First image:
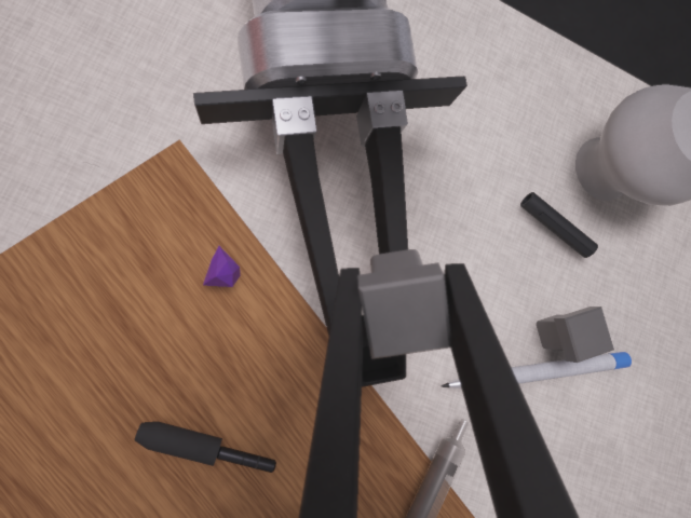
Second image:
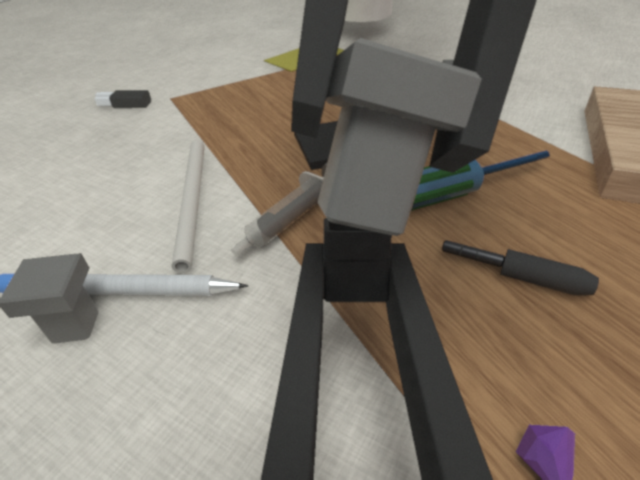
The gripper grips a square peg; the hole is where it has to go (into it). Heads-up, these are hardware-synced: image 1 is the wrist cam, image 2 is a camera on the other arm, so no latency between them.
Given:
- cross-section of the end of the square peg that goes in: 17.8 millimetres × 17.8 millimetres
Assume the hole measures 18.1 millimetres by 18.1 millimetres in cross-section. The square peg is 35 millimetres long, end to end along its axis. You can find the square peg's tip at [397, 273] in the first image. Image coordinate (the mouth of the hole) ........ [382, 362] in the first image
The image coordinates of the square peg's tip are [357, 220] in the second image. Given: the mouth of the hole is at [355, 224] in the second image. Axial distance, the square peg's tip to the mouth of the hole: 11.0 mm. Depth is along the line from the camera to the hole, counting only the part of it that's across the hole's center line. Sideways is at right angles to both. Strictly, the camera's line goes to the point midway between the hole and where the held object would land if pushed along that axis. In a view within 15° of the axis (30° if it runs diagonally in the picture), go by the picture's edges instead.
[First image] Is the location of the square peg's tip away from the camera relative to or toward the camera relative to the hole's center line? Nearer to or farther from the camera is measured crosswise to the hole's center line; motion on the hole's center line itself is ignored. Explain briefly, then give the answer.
The first image: leading end at [397, 273], hole at [382, 362]
The second image: leading end at [357, 220], hole at [355, 224]
Let g be the gap along the axis, d the offset away from the first image's camera, and s the offset to the right in the first image
s ≈ 23.8 mm
In the first image it looks -25.5 mm out along the axis: 0.61 g + 0.79 d - 0.08 s = -25.5
In the second image it looks 0.9 mm out along the axis: 0.98 g + 0.18 d - 0.11 s = 0.9
Solving: g = 10.6 mm, d = -38.0 mm
Answer: Toward
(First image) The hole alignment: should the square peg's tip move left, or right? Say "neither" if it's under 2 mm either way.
Left
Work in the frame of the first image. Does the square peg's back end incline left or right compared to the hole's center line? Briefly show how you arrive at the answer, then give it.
Leading end at [397, 273]
30 mm back along its center line: [405, 312]
If it were straight, that would be at [428, 310]
The difference has a component of 20.6 px left
At about 3.25 px/mm, that's 20.6 / 3.25 = 6.3 mm
Its back end leans asin(6.3 / 30) = 12° that way, so its leading end points right
Answer: Left
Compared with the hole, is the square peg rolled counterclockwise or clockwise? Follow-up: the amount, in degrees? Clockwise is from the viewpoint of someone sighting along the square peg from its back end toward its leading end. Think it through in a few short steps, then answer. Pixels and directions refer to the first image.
Across its leading end, its midline runs from [375, 276] to [418, 270]
Matched to the hole, that would run from [375, 274] to [418, 272]
So it's rolled about 7° counterclockwise
Answer: 7° counterclockwise
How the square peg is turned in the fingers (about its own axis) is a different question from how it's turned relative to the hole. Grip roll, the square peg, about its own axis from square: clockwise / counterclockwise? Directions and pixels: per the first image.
Counterclockwise
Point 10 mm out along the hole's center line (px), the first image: [389, 376]
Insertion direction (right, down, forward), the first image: [-0.22, -0.36, 0.91]
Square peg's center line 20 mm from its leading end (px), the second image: [381, 133]
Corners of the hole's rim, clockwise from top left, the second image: [328, 218], [378, 218], [386, 230], [329, 230]
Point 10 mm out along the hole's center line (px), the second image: [356, 195]
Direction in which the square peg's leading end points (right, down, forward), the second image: [-0.24, 0.94, 0.25]
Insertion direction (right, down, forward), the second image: [0.00, 0.97, 0.25]
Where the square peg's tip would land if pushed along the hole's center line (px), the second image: [356, 266]
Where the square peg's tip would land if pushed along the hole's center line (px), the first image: [387, 262]
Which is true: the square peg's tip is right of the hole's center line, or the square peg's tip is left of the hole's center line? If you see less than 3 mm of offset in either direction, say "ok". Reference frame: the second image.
ok
